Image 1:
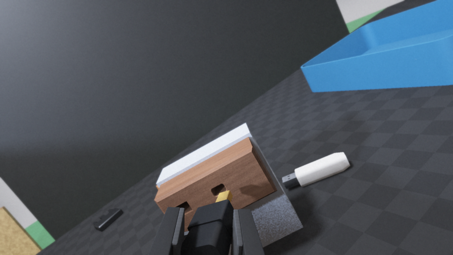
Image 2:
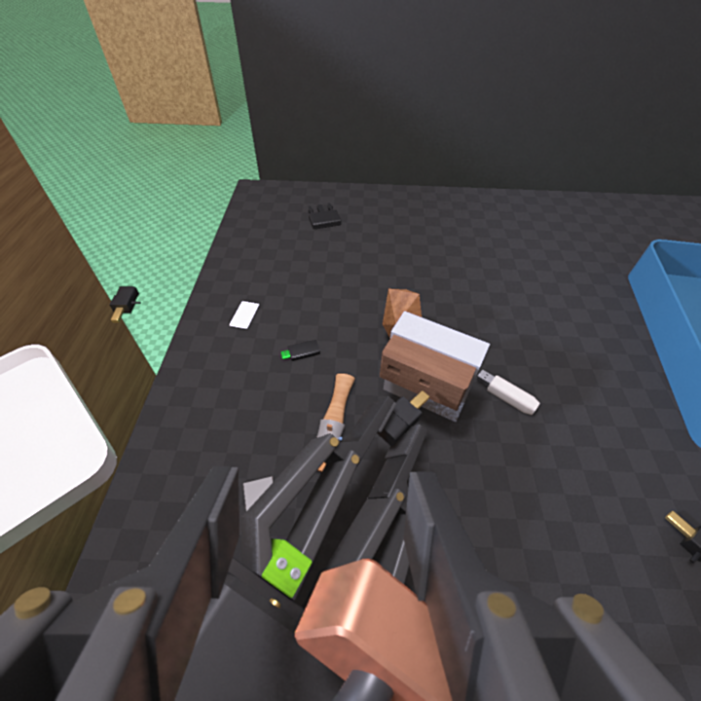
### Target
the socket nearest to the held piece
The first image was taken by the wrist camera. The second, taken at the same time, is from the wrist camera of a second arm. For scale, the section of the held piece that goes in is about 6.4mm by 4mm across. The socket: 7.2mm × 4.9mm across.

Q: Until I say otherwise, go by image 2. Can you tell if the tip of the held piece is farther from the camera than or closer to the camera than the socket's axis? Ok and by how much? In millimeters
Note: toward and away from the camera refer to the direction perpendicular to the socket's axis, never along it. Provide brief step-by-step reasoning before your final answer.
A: Image 2: tip at (425, 395), socket at (424, 382)
Image 1: tip at (226, 194), socket at (219, 190)
Let g be the gap along the axis, d the offset away from image 2's camera, and s the offset to the right in image 2
s ≈ 4.0 mm
In image 2 it looks 7.0 mm out along the axis: 0.81 g + 0.58 d - 0.01 s = 7.0
In image 1 it looks 2.3 mm out along the axis: 0.46 g + 0.82 d - 0.33 s = 2.3
Solving: g = 9.2 mm, d = -0.8 mm
=> 0.8 mm closer
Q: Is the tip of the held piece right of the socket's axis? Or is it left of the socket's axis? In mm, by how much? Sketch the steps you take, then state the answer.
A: Tip at (425, 395), socket at (424, 382)
Gap along the axis ≈ 9.1 mm
Pushed straight in, it lands at (430, 385)
Its miss has a component of 6.1 px right
Scale that way ≈ 1.51 px/mm
Offset = 6.1 / 1.51 = 4.0 mm
=> 4.0 mm right
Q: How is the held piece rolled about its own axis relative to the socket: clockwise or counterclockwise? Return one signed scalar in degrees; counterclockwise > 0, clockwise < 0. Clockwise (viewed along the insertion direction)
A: -4
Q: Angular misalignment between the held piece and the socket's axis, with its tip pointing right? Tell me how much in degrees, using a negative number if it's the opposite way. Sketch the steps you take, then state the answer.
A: Tip at (425, 395)
30 mm back along its center line: (395, 422)
If it were straight, that would be at (407, 430)
The difference has a component of 13.9 px left
At about 1.64 px/mm, that's 13.9 / 1.64 = 8.5 mm
Its tail end leans asin(8.5 / 30) = 16° that way, so its tip points right
=> 16
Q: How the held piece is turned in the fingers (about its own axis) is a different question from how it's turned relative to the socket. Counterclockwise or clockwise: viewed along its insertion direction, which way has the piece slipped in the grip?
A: It has slipped counterclockwise in the grip.
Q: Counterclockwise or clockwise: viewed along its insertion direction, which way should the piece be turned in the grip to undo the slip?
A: It should be turned clockwise in the grip.
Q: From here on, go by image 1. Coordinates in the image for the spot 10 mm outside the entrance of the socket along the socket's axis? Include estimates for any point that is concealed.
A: (219, 199)
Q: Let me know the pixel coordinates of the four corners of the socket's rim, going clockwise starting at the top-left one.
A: (210, 189), (222, 183), (227, 190), (215, 196)
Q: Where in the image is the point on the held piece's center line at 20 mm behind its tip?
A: (215, 221)
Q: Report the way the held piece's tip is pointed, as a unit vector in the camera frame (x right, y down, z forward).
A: [0.22, -0.36, 0.90]
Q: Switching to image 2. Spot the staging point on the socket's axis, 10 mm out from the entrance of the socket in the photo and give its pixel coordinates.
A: (419, 393)
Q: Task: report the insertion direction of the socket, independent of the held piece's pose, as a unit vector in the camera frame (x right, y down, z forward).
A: [0.48, -0.68, 0.56]
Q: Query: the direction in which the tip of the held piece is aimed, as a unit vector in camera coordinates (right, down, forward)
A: [0.71, -0.53, 0.47]
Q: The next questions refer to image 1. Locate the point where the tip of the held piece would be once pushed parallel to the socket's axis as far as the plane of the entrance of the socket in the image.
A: (225, 186)
